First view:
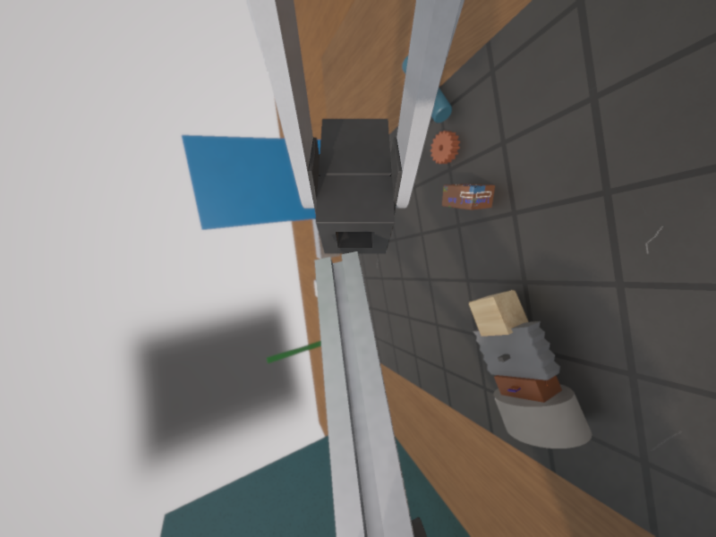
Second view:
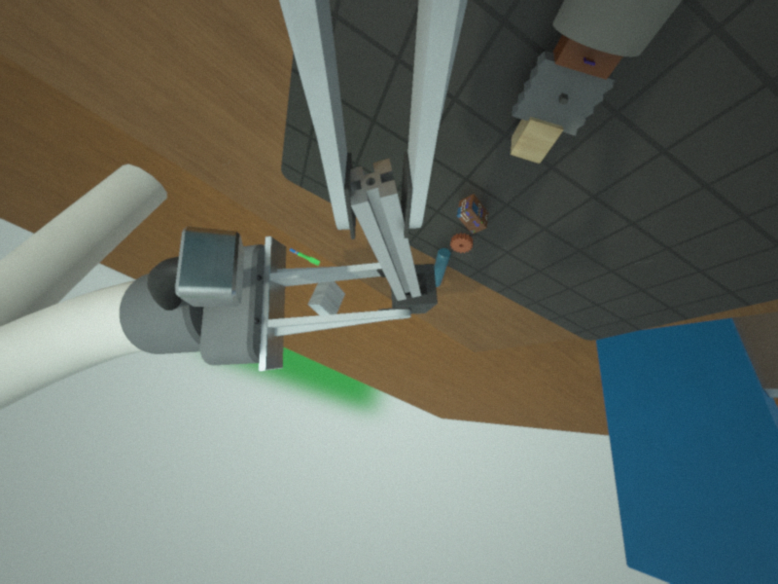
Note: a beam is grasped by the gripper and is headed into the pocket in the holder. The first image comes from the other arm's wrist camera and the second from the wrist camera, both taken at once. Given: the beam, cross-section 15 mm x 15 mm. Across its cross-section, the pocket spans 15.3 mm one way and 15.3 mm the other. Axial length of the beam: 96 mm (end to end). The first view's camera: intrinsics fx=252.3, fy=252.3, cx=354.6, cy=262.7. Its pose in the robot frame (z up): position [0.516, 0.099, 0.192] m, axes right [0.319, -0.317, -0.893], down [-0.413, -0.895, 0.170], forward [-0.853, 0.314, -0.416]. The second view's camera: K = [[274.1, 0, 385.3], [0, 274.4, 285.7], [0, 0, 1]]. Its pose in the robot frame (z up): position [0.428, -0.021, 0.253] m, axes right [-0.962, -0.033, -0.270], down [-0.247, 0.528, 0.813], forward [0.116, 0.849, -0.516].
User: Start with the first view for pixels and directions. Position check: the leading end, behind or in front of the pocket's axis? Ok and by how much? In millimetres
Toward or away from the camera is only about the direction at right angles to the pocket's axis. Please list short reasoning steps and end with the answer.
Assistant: The first view: leading end at (340, 266), pocket at (355, 240)
The second view: leading end at (407, 287), pocket at (415, 284)
Let g be the gap along the axis, d the offset away from the first view's camera, and s the offset to the right in the first view
s ≈ -5.8 mm
In the first view it looks 9.7 mm out along the axis: 0.9 g + 0.44 d + 0.01 s = 9.7
In the second view it looks -3.7 mm across the axis (right is positive): 0.86 d - 0.5 s = -3.7
Solving: g = 14.6 mm, d = -7.7 mm
Final answer: In front, 7.7 mm

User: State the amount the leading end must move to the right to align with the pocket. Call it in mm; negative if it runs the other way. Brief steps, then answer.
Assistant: Leading end at (340, 266), pocket at (355, 240)
Gap along the axis ≈ 14.6 mm
Pushed straight in, it lands at (340, 231)
Its miss has a component of 14.3 px to the left
Scale that way ≈ 2.48 px/mm
Offset = 14.3 / 2.48 = 5.8 mm
Final answer: 5.8

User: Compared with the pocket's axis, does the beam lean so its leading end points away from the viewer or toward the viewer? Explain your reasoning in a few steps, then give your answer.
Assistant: If it were straight, the beam would be seen about 70° from end-on
It's seen about 58° from end-on
Its back end leans 70 - 58 = 12° toward the viewer, so its leading end points away from the viewer
Final answer: Away

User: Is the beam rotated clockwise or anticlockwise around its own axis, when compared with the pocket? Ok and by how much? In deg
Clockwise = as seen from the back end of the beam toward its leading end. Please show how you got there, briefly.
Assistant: Across its leading end, its midline runs from (320, 271) to (359, 262)
Matched to the pocket, that would run from (319, 269) to (360, 264)
So it's rolled about 7° anticlockwise
Final answer: Anticlockwise, 7 deg

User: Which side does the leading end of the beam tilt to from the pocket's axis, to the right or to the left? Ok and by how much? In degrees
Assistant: Left, 8 deg

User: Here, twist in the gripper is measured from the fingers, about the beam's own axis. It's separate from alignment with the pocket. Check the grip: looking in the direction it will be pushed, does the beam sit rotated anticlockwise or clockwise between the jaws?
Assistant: It sits rotated anticlockwise between the jaws.

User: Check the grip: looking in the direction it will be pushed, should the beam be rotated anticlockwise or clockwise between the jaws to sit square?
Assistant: It should be rotated clockwise between the jaws.
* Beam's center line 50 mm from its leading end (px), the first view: (362, 427)
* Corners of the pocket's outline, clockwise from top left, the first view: (335, 231), (374, 231), (372, 248), (337, 248)
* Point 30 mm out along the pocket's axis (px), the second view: (421, 272)
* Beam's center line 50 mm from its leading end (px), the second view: (394, 250)
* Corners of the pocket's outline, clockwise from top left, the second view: (403, 274), (425, 273), (427, 294), (405, 295)
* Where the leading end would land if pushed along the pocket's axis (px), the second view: (405, 292)
